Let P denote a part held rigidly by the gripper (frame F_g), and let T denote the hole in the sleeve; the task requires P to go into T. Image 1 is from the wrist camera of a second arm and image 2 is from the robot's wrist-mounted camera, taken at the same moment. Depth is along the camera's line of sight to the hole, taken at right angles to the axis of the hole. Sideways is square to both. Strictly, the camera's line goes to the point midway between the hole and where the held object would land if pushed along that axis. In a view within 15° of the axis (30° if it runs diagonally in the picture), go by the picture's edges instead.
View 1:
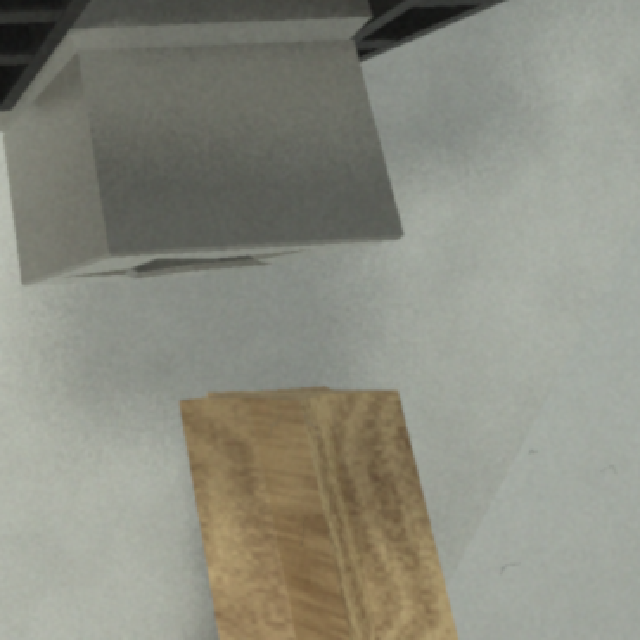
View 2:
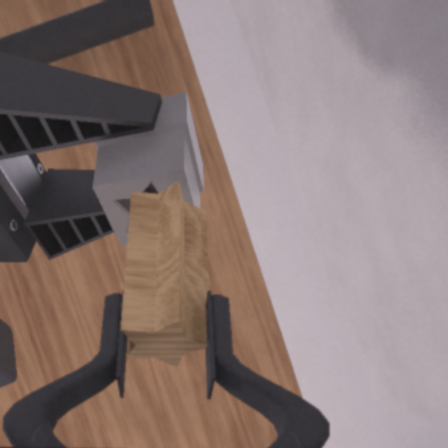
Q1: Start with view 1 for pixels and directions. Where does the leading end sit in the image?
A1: [278, 393]
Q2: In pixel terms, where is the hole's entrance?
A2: [184, 266]
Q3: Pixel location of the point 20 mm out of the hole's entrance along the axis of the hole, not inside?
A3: [216, 446]
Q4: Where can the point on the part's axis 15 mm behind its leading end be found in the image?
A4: [304, 523]
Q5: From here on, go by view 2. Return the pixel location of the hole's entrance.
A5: [149, 211]
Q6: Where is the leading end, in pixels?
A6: [165, 210]
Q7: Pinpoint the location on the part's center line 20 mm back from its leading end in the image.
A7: [164, 259]
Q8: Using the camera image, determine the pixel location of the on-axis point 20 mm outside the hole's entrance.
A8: [147, 254]
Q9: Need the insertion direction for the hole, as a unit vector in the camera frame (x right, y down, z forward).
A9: [0.02, -0.84, 0.55]
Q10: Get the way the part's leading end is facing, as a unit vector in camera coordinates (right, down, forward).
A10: [0.02, -0.84, 0.55]
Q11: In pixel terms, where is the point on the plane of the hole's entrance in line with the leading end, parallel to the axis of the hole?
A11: [165, 176]
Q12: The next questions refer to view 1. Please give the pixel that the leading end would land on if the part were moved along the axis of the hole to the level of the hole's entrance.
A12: [252, 268]
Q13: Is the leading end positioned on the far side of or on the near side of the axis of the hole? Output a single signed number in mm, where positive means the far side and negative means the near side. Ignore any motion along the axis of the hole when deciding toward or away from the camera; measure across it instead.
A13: 15.0
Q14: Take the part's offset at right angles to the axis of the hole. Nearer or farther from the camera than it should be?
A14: farther
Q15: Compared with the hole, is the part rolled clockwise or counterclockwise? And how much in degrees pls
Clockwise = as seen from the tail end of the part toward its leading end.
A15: 14 degrees clockwise
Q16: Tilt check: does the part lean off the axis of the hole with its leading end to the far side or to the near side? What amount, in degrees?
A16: 0 degrees
